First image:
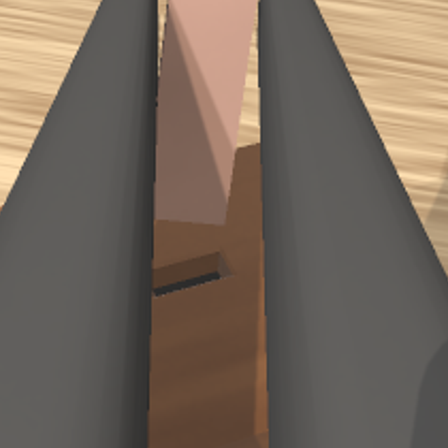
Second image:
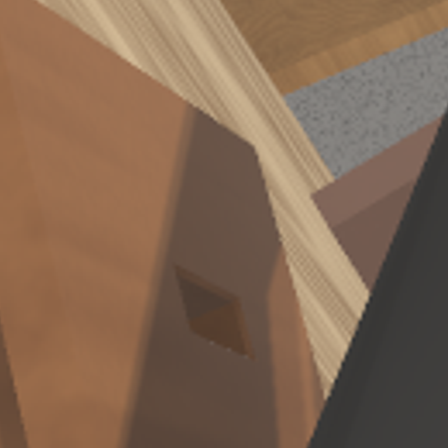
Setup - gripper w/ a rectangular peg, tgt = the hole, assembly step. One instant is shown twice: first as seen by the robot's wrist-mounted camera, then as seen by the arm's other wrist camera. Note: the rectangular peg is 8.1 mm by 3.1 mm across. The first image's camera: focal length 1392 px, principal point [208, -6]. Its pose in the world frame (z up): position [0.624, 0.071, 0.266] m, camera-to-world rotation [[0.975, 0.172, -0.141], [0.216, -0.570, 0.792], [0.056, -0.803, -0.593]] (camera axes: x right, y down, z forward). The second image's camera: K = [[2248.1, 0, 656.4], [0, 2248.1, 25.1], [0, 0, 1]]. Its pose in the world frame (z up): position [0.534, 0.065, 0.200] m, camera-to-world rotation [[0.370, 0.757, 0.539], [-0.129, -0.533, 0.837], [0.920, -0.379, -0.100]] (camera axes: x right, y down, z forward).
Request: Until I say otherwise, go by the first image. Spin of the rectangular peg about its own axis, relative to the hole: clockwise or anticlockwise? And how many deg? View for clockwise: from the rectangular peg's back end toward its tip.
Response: 22° clockwise

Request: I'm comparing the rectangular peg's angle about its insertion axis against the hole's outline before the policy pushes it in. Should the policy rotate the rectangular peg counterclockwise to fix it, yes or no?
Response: Yes.

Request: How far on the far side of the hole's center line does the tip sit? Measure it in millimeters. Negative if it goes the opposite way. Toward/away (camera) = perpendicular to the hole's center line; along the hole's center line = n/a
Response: -0.4

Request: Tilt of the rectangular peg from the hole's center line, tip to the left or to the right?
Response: Left

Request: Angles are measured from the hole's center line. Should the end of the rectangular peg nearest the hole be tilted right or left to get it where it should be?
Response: right

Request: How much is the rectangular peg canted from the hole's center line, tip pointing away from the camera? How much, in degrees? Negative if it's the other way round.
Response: -16

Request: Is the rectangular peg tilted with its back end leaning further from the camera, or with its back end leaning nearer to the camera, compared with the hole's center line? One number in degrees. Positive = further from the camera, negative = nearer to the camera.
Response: 16
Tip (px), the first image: [183, 213]
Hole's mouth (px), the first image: [188, 271]
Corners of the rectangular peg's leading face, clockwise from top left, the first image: [143, 202], [223, 209], [224, 225], [142, 217]
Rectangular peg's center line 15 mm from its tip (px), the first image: [201, 75]
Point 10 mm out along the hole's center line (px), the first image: [193, 201]
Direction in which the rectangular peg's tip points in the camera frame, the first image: [-0.12, 0.93, 0.34]
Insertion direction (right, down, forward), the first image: [-0.06, 0.80, 0.59]
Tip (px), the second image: [346, 254]
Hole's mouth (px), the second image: [215, 313]
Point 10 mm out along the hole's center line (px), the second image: [373, 249]
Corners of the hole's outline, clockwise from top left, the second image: [176, 269], [237, 300], [252, 355], [192, 328]
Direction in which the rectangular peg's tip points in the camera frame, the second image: [-0.85, 0.51, -0.15]
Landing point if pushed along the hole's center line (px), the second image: [208, 310]
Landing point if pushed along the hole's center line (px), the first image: [179, 273]

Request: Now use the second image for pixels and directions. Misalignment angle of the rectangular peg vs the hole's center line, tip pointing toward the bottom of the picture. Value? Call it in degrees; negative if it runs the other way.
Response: 9

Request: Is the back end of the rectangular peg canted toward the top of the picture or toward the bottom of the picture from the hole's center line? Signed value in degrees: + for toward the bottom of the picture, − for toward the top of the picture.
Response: -9
